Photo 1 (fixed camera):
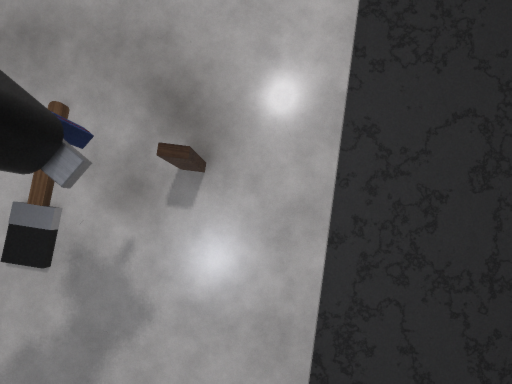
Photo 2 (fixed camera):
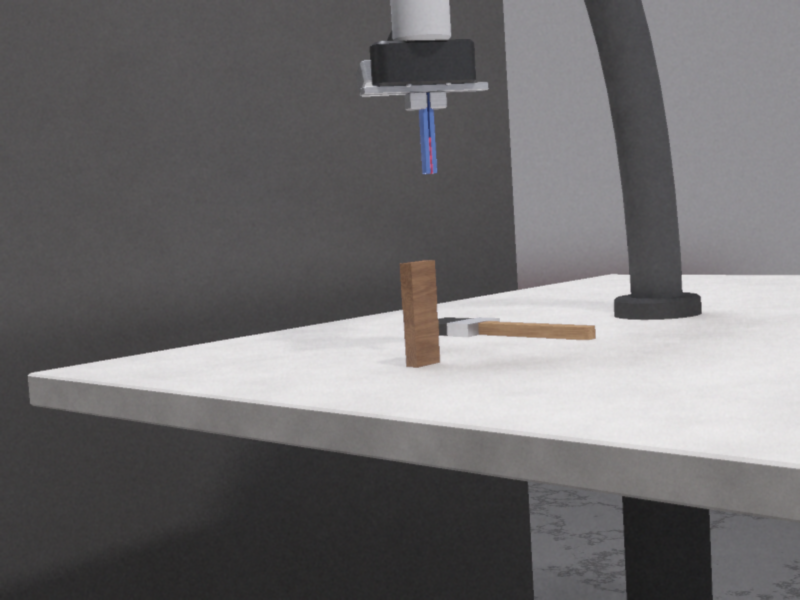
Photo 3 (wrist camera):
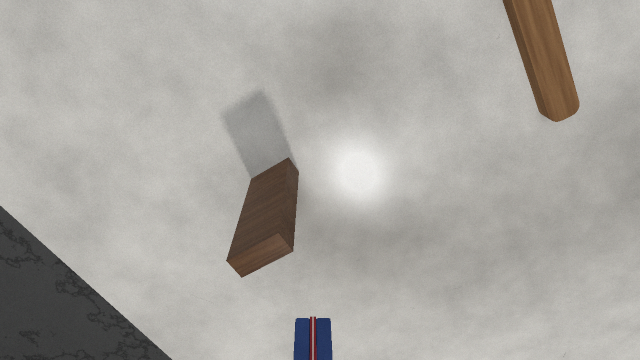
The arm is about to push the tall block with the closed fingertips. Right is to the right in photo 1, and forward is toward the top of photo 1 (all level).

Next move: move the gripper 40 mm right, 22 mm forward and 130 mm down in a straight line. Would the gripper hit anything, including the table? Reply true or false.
true
